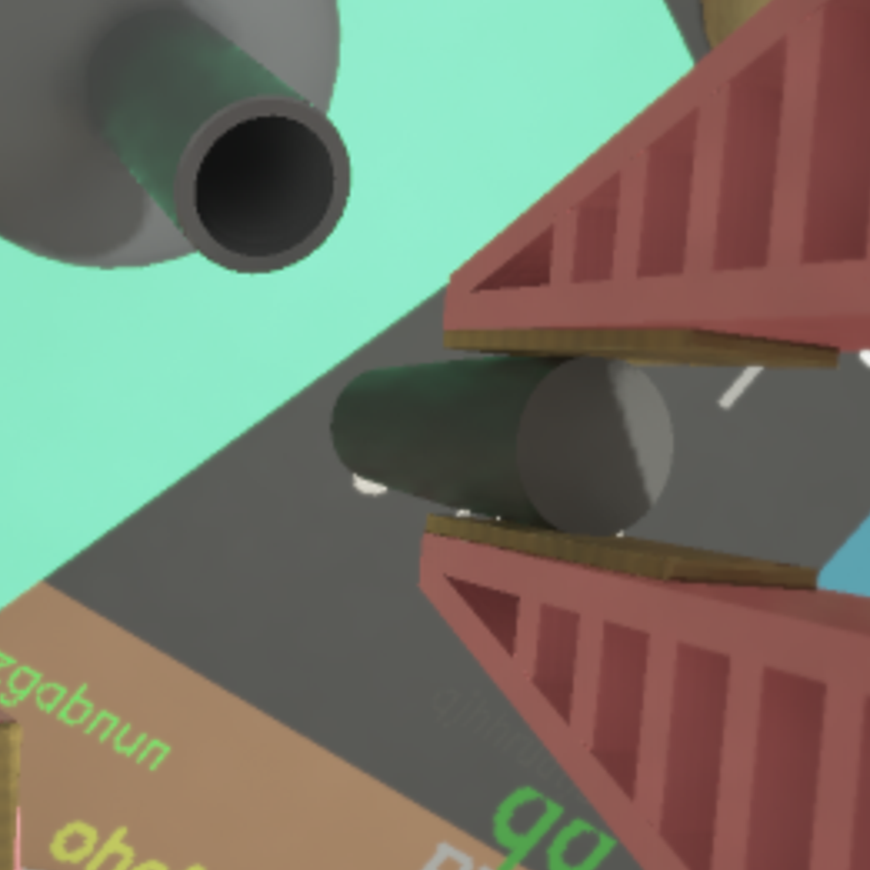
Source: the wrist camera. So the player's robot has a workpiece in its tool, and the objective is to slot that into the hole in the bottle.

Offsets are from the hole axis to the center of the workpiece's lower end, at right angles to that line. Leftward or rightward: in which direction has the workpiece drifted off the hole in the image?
Rightward
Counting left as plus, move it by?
9 mm
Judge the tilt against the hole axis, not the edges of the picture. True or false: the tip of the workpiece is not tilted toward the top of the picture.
True
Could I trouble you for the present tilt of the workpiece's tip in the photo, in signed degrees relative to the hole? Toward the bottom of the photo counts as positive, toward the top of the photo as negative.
+21°
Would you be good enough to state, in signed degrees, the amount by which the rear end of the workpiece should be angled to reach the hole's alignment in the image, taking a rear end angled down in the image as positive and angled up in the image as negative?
+21°
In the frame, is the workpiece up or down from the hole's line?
It's down from the line in the frame.
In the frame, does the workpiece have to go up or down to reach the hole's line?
It has to go up in the frame.
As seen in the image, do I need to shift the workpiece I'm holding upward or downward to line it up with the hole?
upward
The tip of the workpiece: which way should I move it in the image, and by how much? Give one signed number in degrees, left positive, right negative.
-6°
